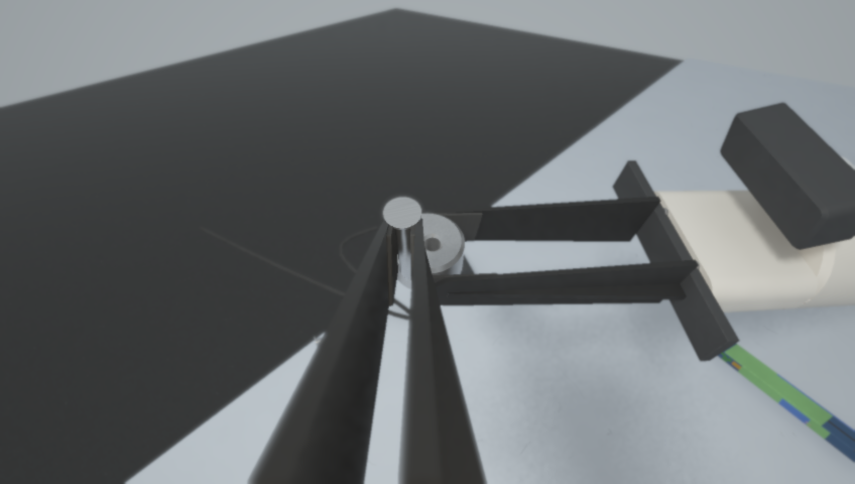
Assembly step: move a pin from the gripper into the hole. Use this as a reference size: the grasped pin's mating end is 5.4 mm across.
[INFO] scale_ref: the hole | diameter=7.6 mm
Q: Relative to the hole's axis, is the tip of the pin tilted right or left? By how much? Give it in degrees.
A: 0°
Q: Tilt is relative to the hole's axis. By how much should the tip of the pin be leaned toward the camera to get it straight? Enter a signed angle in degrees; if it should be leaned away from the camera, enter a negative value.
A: 4°
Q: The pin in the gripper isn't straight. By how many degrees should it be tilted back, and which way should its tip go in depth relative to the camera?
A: 4°, tip toward the camera
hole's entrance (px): [432, 242]
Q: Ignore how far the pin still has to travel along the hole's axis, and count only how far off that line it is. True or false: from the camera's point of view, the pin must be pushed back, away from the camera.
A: True
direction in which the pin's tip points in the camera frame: [0.00, 0.53, 0.85]
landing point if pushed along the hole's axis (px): [408, 292]
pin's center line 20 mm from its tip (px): [405, 253]
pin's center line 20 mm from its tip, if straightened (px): [405, 250]
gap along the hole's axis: 10.7 mm
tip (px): [407, 279]
